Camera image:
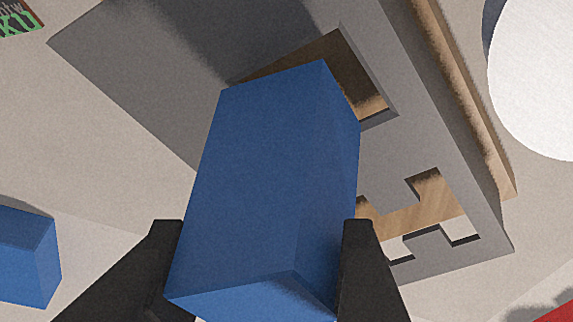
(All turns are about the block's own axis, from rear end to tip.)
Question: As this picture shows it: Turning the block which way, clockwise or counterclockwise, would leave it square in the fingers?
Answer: clockwise

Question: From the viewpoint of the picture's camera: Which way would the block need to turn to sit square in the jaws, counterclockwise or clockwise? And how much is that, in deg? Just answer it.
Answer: 18.5° clockwise

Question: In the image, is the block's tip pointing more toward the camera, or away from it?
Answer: away

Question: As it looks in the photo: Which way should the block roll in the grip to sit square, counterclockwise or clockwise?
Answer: clockwise
